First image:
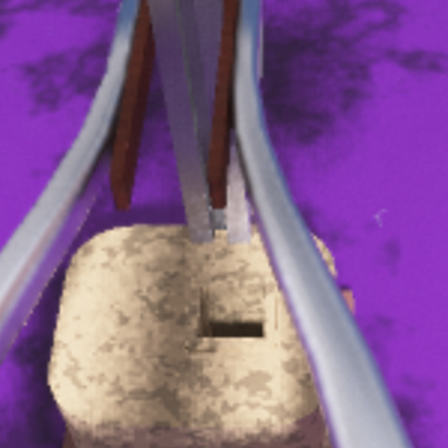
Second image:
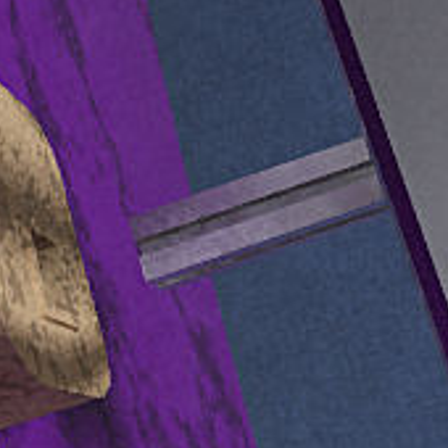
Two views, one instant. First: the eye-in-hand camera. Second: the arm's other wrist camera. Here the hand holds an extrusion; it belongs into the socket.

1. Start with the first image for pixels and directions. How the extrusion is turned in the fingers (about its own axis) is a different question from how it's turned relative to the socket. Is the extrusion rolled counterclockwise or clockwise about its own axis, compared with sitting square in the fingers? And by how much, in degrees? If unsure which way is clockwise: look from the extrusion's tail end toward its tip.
0.0°

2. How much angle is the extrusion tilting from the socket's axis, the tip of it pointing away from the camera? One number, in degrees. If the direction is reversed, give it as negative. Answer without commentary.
0.0

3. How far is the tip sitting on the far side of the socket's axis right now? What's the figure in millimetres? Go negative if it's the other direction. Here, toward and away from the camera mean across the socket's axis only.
11

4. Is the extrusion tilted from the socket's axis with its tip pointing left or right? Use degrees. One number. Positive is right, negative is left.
0.0
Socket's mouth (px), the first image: x=232, y=311
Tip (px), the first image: x=223, y=220
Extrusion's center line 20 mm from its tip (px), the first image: x=210, y=137
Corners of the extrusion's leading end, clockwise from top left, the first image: x=196, y=199, x=253, y=198, x=251, y=242, x=191, y=243
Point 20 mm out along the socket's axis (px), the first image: x=219, y=236
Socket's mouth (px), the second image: x=53, y=272
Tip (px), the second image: x=145, y=256
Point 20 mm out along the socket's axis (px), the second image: x=180, y=228
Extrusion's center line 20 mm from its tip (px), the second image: x=269, y=213
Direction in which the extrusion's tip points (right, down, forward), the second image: [-0.94, 0.32, -0.07]
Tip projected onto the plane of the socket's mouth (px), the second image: x=76, y=280
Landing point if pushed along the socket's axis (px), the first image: x=230, y=263
